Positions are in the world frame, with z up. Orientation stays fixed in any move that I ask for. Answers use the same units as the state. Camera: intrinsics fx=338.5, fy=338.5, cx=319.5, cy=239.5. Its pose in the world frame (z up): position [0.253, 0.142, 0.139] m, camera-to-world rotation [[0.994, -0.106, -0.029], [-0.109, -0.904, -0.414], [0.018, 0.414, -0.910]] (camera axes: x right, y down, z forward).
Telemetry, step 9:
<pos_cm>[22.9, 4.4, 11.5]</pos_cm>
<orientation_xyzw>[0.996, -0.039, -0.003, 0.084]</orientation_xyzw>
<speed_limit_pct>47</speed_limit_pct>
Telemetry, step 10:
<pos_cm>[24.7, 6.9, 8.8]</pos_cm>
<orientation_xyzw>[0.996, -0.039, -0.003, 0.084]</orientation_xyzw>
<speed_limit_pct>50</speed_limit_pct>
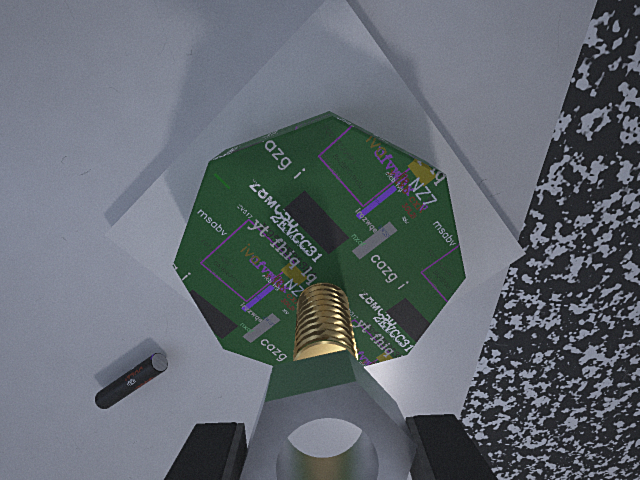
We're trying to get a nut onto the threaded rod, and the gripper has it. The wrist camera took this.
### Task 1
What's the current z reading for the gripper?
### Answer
8.8 cm
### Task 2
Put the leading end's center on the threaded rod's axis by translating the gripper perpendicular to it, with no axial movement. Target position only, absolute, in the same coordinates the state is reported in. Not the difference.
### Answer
[24.8, 6.8, 8.8]
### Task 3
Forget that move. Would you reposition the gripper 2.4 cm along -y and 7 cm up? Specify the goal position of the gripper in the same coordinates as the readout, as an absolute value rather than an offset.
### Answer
[24.7, 4.5, 15.8]
